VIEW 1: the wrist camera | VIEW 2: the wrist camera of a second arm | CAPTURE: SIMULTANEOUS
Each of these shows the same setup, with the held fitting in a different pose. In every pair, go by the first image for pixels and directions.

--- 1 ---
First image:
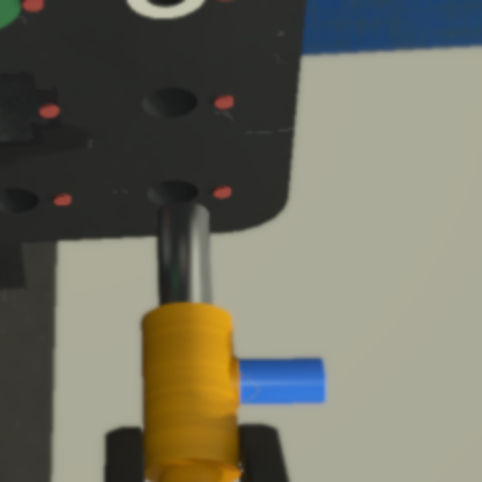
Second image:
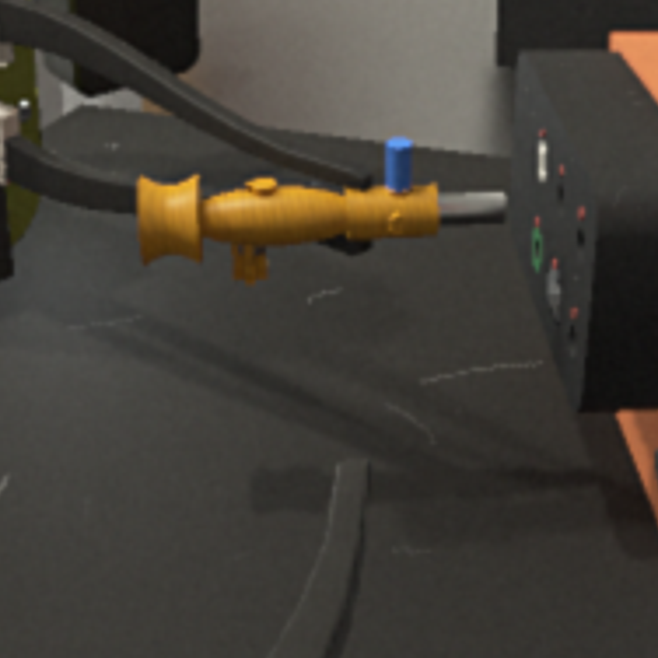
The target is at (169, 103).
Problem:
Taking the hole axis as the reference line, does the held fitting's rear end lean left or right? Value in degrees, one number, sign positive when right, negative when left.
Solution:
-1
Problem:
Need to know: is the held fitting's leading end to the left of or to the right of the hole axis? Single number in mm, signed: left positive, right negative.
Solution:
-0.5
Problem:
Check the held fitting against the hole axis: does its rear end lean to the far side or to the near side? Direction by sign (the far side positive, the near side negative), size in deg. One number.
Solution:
1
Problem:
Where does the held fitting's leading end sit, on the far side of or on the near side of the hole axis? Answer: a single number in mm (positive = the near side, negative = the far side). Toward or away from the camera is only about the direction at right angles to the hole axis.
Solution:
-4.4
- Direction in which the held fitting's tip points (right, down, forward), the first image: [0.01, -0.83, 0.56]
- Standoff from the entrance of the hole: 11.1 mm

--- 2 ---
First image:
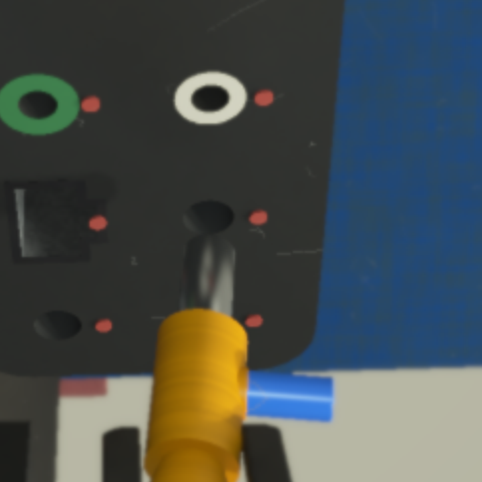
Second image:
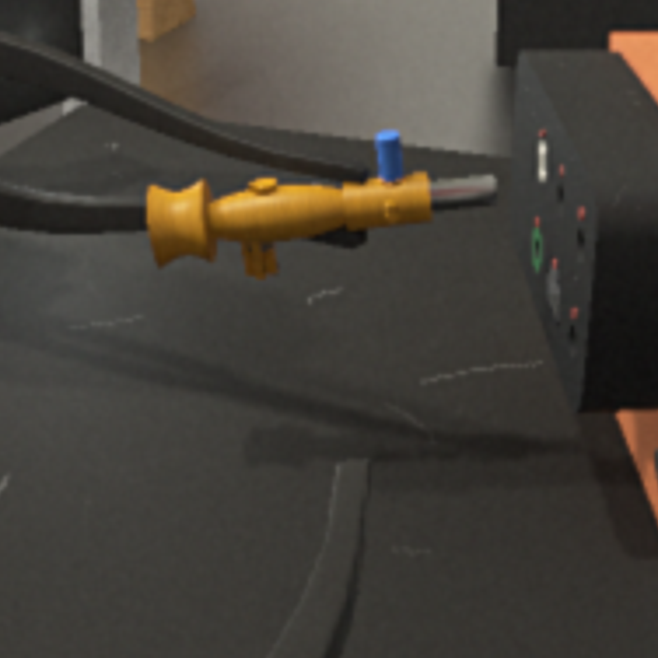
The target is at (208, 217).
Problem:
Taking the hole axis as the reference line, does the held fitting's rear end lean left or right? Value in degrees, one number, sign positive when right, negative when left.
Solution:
-7
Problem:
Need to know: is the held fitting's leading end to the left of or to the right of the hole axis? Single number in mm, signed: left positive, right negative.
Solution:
0.2
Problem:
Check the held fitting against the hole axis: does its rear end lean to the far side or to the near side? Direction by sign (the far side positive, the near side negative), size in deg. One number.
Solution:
-3
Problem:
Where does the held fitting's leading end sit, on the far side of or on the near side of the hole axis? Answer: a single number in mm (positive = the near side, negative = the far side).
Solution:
7.0
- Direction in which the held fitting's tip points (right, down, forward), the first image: [0.14, -0.64, 0.76]
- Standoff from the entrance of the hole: 11.0 mm

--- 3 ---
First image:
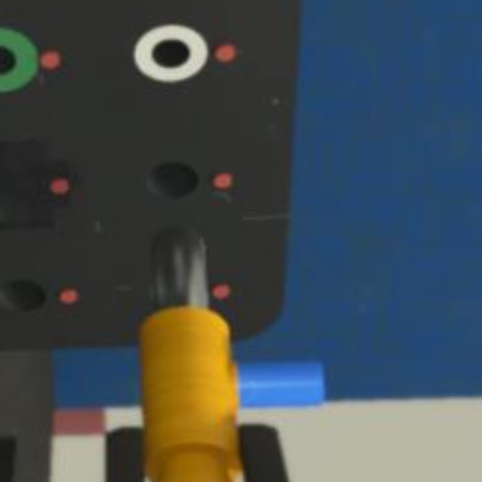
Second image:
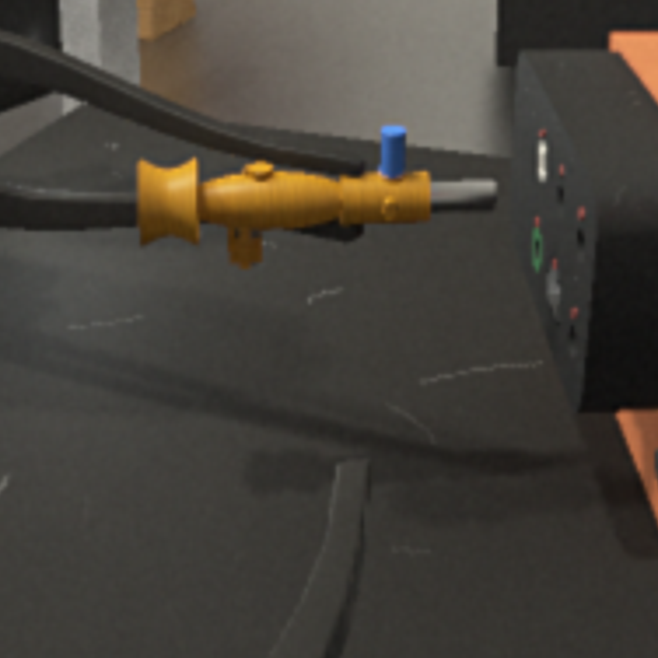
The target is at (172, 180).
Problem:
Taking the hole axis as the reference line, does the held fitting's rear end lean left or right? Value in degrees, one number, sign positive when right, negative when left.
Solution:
0
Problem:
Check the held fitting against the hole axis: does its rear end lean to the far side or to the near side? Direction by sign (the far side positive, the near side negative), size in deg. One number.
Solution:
2
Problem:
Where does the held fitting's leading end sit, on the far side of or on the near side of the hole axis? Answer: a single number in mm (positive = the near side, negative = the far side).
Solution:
2.6
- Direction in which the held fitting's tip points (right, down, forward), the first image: [0.01, -0.68, 0.73]
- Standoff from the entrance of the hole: 11.9 mm

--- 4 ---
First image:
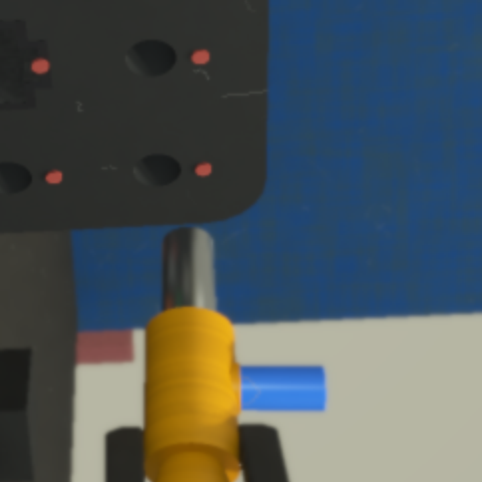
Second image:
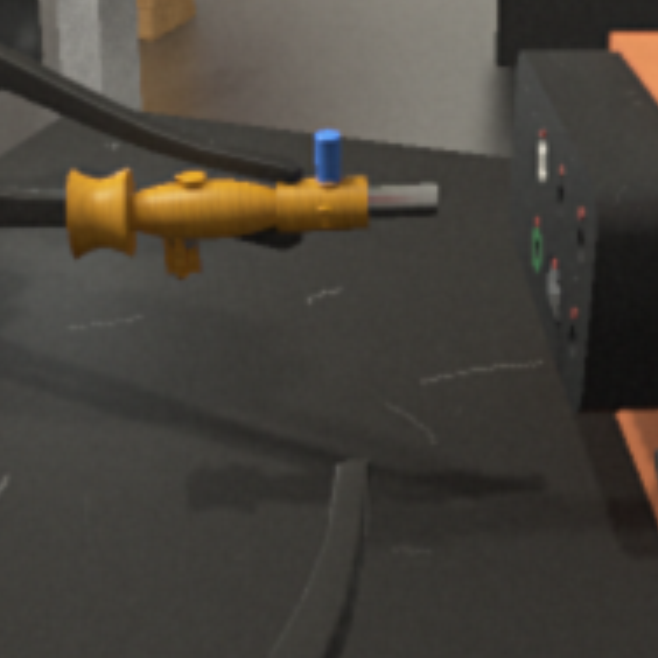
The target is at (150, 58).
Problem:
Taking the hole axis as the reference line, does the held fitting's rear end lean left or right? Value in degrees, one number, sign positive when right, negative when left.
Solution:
-2
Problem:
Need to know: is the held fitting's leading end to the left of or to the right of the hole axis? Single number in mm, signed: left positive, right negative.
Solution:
-2.7
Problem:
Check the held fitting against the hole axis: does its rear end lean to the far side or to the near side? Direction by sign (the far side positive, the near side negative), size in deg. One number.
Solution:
0
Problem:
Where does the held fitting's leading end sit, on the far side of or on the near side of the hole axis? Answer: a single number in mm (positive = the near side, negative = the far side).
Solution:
-5.8
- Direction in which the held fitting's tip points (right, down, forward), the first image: [0.05, -0.68, 0.73]
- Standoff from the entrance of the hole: 23.3 mm

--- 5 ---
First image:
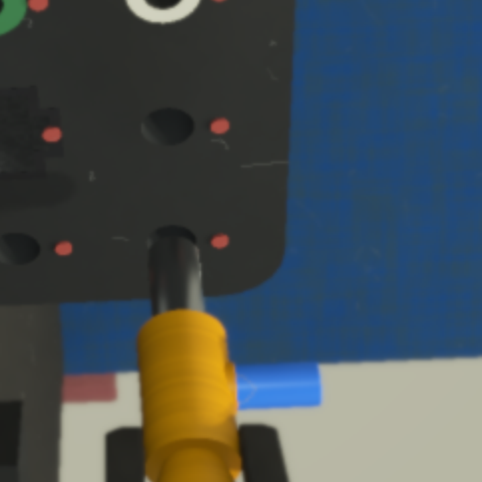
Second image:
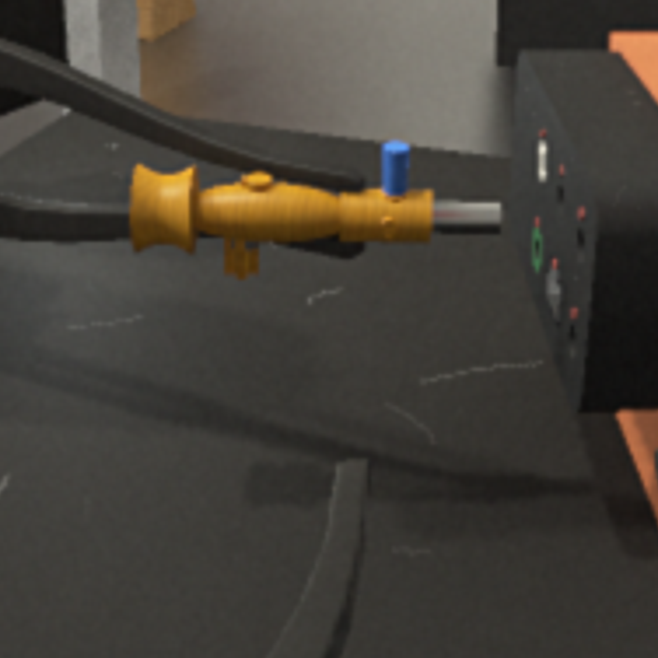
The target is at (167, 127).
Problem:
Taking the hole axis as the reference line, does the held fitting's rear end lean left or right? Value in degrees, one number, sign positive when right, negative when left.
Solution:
1
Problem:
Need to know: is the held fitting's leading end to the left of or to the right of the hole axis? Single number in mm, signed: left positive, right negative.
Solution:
0.5
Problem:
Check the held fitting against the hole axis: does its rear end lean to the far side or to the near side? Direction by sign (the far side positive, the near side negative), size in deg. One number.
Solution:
-3
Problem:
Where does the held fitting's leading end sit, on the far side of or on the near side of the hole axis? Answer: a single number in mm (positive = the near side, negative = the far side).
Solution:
-7.3
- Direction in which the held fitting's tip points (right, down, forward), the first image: [-0.01, -0.62, 0.78]
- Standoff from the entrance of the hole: 12.2 mm

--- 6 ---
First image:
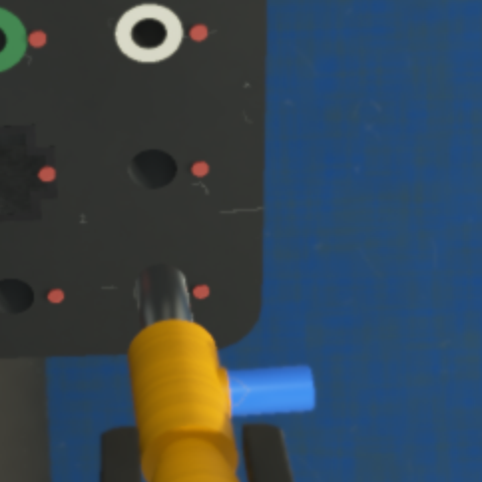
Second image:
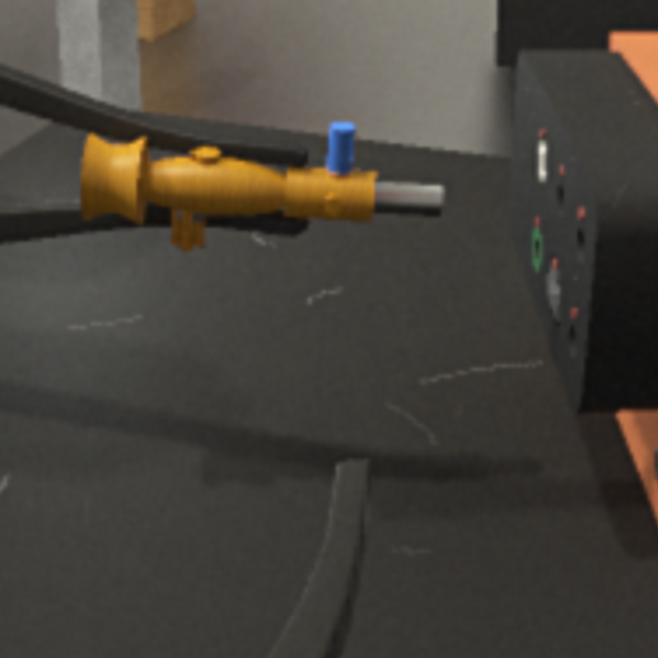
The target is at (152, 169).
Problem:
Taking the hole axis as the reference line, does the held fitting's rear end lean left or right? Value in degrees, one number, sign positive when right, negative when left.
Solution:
4
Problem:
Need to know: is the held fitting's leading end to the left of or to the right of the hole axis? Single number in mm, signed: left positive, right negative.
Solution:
0.0
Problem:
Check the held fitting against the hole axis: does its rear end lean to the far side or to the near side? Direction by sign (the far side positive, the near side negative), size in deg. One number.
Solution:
-2
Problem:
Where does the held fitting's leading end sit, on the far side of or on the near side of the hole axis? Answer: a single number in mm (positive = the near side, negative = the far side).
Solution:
0.0
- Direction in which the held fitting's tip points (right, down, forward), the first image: [-0.04, -0.47, 0.88]
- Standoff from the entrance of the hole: 21.8 mm
